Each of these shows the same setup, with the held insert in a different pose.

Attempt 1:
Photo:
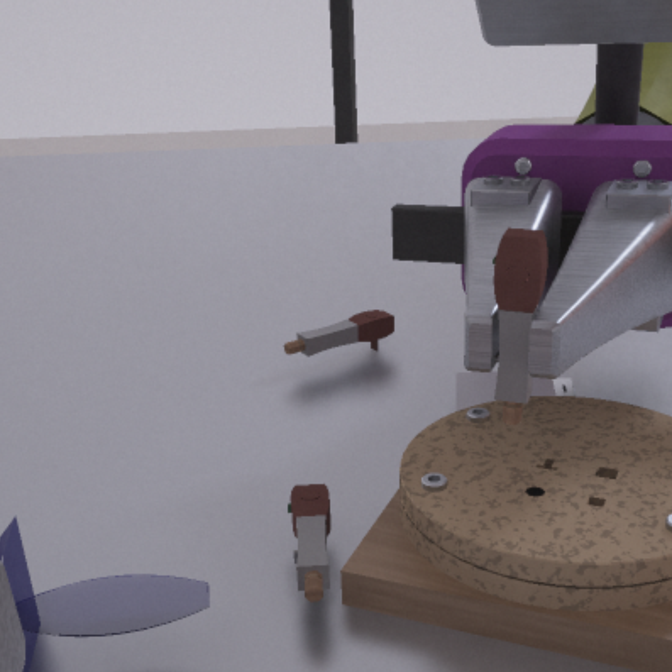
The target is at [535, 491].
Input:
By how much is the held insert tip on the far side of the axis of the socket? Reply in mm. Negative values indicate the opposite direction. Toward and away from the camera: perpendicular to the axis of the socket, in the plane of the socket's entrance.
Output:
3
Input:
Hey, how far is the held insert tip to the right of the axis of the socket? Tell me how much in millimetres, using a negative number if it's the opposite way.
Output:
-6
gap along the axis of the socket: 18 mm

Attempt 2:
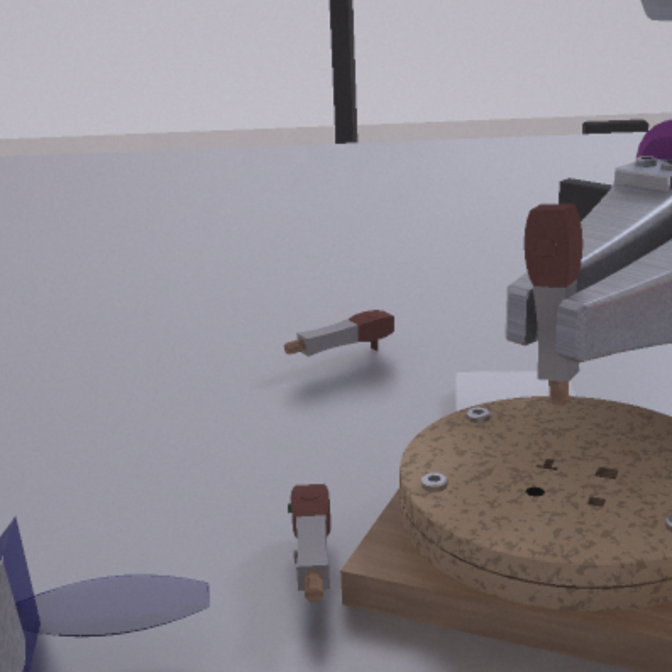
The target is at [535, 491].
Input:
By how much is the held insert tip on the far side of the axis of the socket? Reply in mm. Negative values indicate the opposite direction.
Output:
4
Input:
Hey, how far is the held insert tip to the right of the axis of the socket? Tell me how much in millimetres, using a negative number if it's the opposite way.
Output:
4
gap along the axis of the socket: 23 mm

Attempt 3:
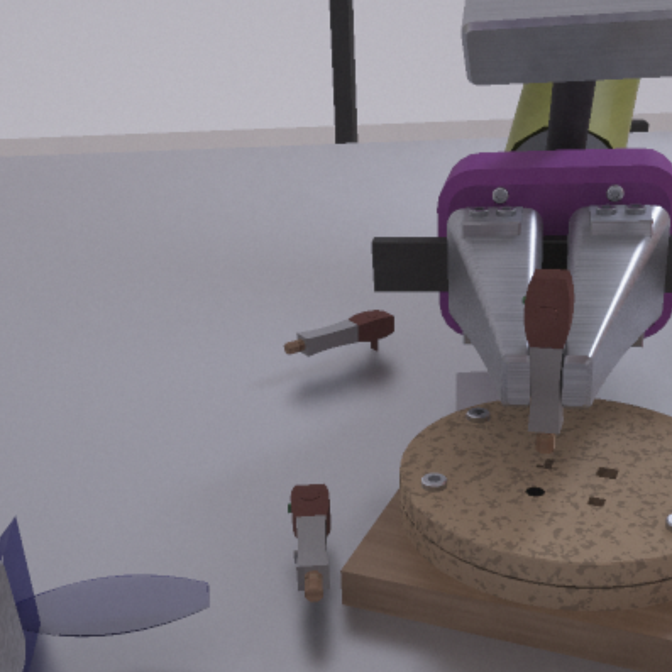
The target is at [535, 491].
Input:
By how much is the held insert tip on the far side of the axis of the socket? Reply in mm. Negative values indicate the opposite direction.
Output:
10
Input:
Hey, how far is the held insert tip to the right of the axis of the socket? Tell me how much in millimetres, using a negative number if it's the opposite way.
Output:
2
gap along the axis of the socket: 6 mm

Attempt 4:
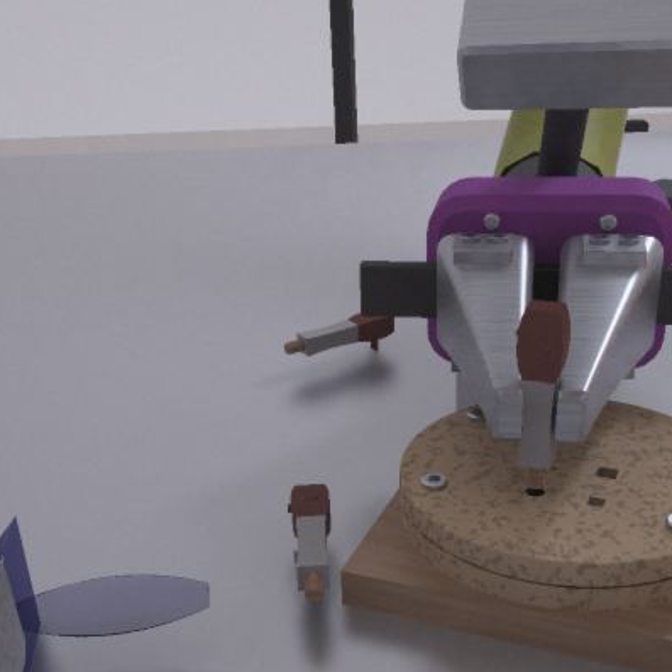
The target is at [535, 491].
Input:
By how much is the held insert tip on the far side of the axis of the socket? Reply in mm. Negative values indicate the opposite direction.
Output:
0
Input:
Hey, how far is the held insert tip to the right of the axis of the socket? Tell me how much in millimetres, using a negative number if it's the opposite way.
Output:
0
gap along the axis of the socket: 2 mm

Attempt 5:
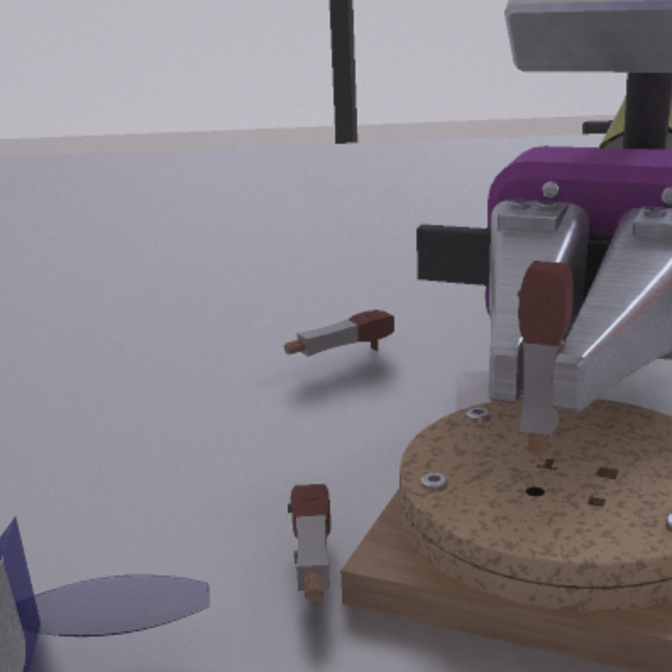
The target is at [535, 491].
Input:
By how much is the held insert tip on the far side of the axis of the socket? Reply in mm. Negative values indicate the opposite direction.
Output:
0
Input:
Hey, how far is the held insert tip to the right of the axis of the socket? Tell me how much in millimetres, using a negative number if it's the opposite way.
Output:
0
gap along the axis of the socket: 11 mm

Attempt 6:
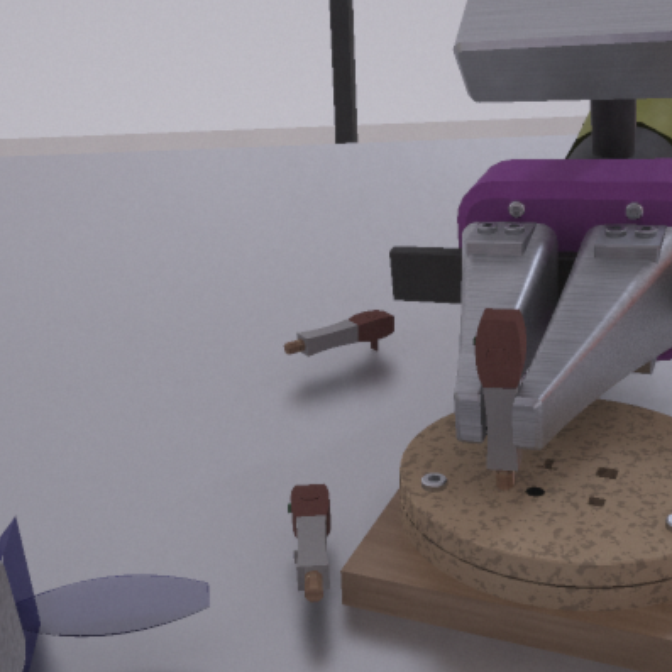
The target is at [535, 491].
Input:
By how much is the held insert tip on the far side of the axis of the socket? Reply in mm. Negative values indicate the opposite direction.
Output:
2
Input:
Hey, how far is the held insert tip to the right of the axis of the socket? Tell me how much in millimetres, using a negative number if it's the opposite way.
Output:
-7
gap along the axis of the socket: 0 mm

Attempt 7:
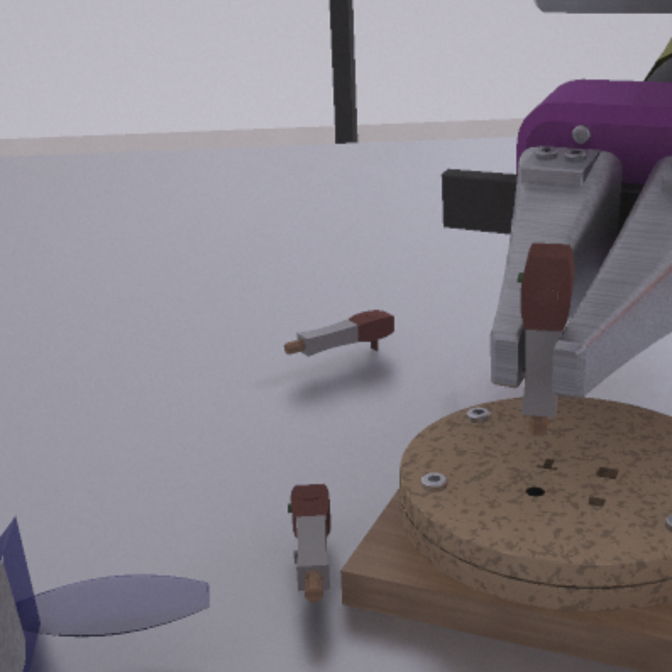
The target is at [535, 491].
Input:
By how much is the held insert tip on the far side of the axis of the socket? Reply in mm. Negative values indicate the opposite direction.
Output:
-4
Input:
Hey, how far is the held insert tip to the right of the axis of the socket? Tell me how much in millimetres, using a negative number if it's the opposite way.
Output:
0
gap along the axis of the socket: 19 mm
